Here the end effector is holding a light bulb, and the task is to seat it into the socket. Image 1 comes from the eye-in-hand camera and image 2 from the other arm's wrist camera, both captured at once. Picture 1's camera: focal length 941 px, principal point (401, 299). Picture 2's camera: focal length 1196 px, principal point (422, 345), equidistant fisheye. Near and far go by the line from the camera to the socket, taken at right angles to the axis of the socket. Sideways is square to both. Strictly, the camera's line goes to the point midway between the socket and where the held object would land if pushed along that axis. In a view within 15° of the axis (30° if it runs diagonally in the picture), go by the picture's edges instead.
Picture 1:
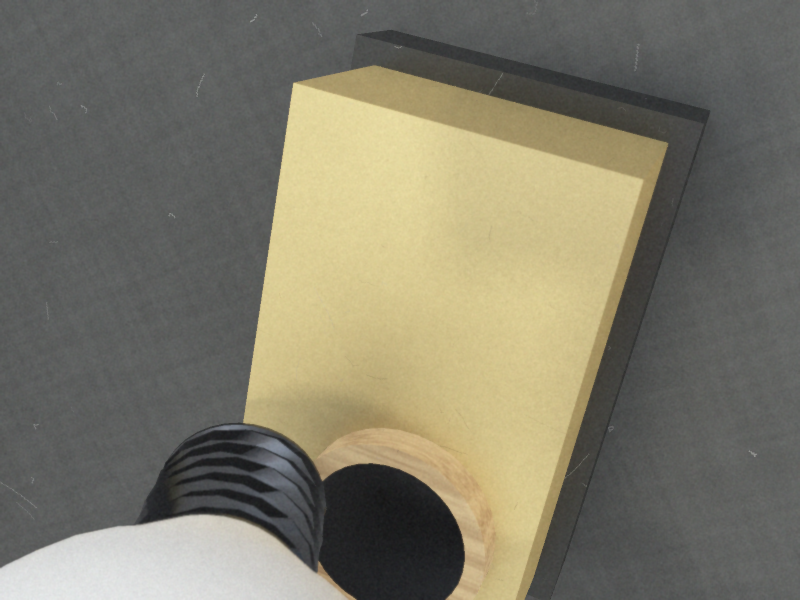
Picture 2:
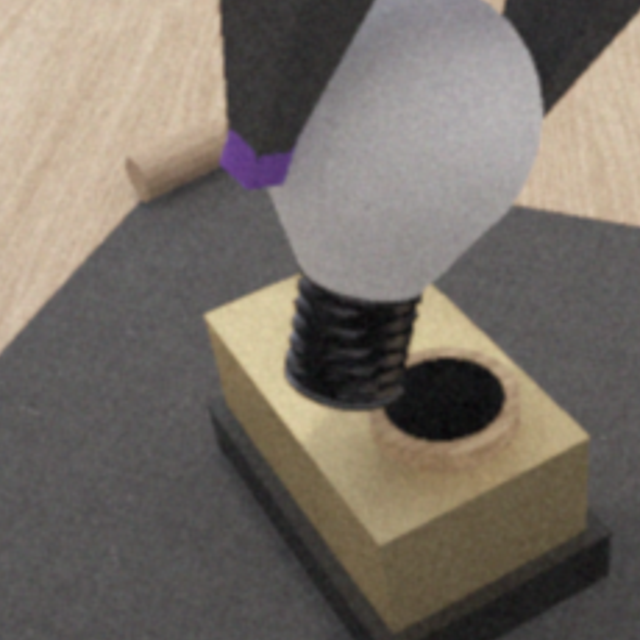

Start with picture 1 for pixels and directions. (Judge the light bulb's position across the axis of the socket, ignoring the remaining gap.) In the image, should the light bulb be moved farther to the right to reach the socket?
Yes

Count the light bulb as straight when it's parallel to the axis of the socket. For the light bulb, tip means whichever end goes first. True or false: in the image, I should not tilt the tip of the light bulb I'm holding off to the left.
True

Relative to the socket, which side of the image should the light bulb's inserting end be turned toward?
Right
